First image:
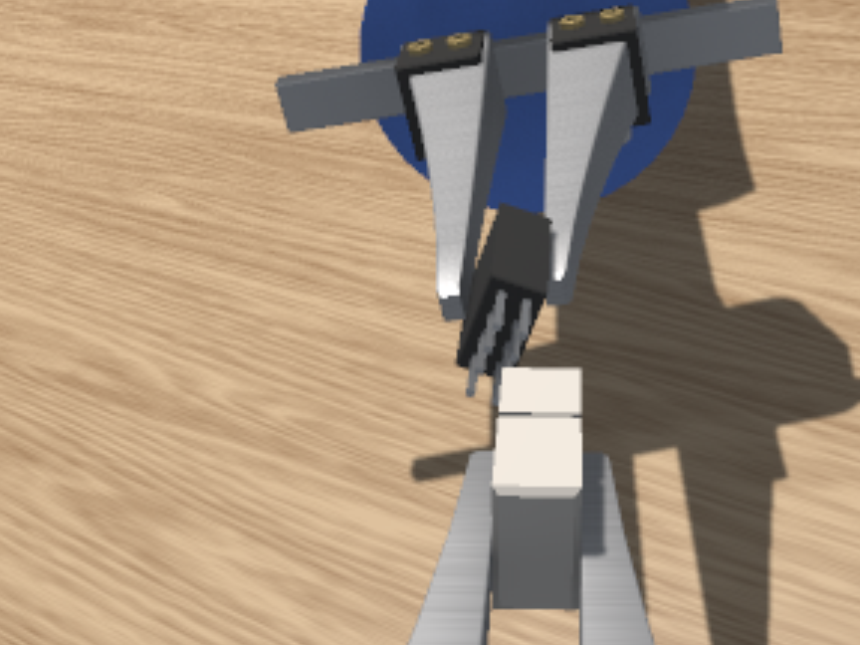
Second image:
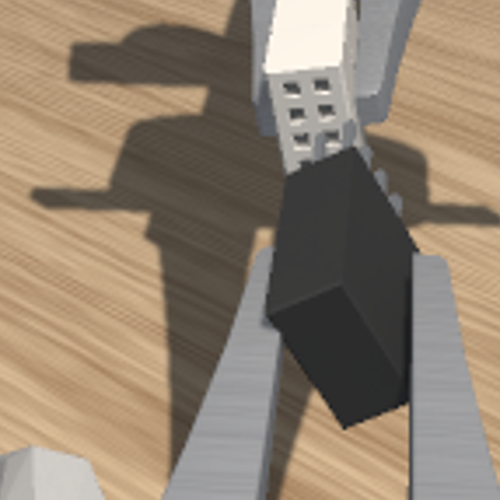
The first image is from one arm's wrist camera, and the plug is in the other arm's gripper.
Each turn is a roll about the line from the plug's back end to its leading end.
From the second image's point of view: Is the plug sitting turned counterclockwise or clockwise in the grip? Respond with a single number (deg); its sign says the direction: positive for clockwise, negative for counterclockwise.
-30
